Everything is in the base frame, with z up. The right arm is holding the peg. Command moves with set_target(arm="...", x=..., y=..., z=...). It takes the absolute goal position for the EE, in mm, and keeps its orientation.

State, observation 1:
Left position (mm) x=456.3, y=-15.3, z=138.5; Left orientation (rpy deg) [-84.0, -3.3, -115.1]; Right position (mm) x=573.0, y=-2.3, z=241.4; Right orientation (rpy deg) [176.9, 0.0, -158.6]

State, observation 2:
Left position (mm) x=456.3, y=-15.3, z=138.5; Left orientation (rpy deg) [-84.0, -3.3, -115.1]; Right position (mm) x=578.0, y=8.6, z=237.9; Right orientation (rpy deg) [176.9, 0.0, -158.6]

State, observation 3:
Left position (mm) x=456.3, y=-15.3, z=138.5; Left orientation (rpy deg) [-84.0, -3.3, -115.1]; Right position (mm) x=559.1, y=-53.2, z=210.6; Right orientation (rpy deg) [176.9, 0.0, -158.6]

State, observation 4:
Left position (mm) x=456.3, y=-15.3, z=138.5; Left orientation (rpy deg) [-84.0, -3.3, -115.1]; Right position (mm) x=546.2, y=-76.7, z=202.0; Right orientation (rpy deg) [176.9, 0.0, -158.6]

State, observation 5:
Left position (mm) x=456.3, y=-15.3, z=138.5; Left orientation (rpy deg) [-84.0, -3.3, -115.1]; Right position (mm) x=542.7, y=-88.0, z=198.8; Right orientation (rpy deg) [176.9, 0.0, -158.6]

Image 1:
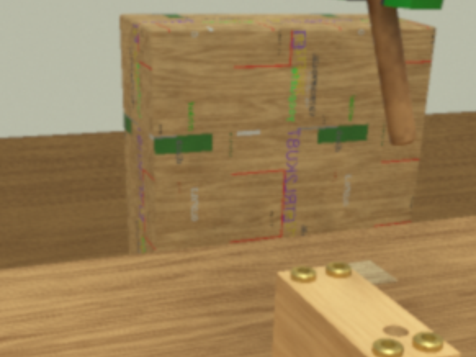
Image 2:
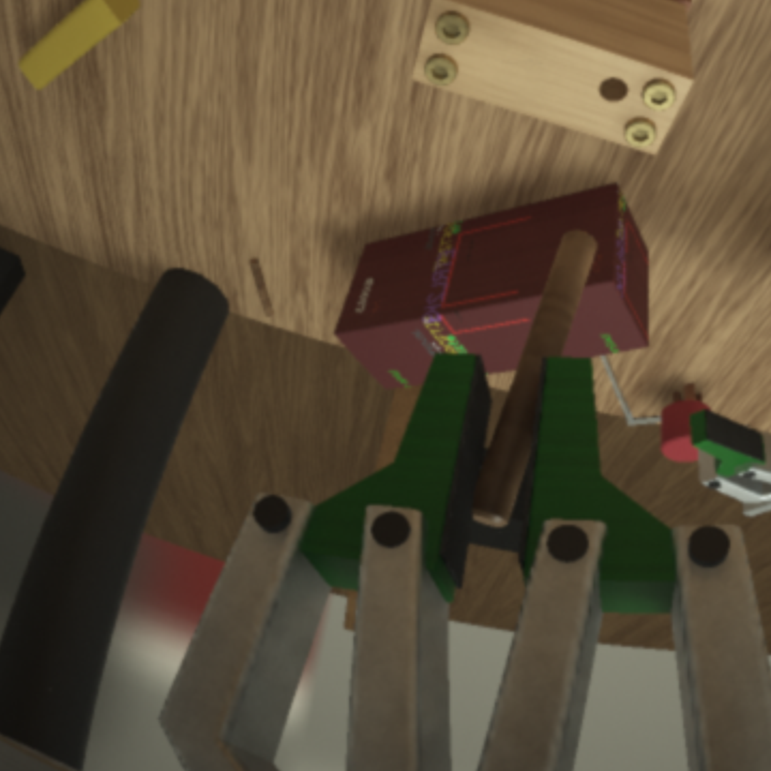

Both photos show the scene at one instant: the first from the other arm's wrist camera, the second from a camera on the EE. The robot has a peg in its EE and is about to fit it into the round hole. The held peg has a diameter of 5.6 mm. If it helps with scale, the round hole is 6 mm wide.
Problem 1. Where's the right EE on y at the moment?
-88.0

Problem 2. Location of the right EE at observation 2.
x=578.0, y=8.6, z=237.9
